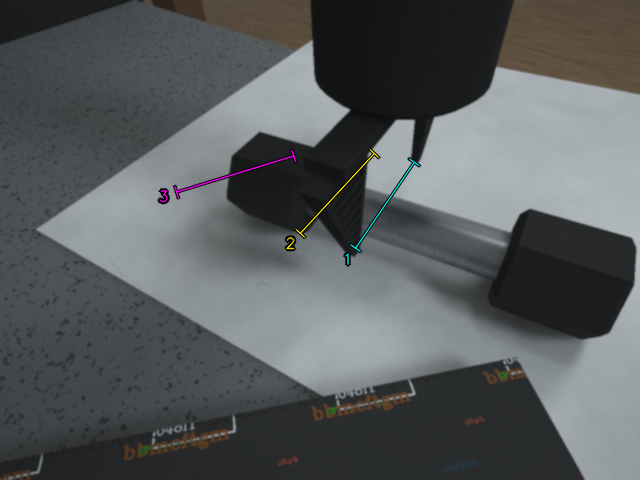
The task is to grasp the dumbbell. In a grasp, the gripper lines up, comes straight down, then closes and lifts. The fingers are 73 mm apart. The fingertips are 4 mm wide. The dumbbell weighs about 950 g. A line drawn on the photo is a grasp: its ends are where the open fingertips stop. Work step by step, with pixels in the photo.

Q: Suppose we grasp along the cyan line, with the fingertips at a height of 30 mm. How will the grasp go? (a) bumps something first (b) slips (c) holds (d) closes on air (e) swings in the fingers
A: Open fingertips: (355, 248) and (414, 162)
Way in: clear.
The fingers overlap it by 3 mm from their tips.
They meet a corner or a slope.
That's too steep for friction to hold.
Answer: b
